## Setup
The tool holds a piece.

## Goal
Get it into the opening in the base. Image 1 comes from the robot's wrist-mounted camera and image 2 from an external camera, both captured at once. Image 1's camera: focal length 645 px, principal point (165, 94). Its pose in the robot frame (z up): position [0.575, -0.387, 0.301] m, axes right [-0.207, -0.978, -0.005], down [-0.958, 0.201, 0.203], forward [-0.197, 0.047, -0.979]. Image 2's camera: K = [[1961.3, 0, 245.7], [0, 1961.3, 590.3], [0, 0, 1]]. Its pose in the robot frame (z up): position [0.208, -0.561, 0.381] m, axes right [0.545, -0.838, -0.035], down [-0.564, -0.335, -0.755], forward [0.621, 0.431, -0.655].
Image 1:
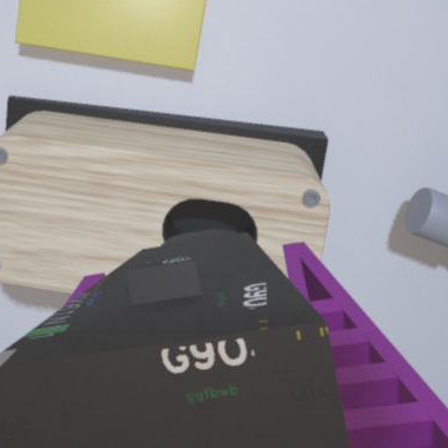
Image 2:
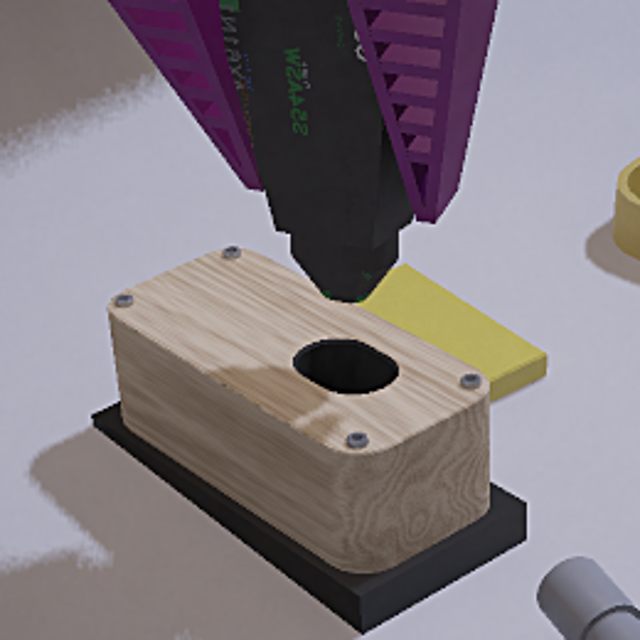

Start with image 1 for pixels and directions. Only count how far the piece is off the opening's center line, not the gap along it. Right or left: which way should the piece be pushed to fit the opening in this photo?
It should be pushed to the right.
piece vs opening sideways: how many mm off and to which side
0.7 mm, left
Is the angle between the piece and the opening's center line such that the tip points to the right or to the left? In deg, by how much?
right, 2.6°
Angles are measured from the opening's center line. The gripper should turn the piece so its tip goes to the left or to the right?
So the tip goes to the left.
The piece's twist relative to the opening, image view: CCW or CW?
CCW
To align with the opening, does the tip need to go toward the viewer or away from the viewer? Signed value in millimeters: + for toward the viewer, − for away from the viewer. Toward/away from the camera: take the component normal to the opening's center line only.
-2.0
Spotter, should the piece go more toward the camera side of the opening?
No
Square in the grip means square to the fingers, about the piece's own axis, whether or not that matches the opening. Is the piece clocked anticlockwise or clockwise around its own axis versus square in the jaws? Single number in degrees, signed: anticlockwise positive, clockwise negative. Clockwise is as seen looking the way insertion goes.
0.0
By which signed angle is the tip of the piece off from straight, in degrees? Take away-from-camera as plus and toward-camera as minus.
+4.8°
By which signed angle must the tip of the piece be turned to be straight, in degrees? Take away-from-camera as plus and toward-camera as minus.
-4.8°
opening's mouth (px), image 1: (209, 233)
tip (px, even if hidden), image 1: (206, 252)
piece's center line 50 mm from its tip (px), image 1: (187, 362)
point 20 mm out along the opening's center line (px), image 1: (208, 268)
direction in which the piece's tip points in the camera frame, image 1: [0.12, -0.11, 0.99]
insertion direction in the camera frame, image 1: [0.08, -0.19, 0.98]
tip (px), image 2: (345, 295)
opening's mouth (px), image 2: (345, 365)
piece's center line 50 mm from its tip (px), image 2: (339, 57)
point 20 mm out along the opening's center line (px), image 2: (340, 282)
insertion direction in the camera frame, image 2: [0.08, 0.79, 0.61]
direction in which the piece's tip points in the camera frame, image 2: [0.05, 0.84, 0.54]
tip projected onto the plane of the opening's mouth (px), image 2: (349, 360)
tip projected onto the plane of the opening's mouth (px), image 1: (206, 225)
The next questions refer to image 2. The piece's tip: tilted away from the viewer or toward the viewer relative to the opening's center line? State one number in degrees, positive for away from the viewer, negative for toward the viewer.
-5.2
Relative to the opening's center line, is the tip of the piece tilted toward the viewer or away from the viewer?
toward
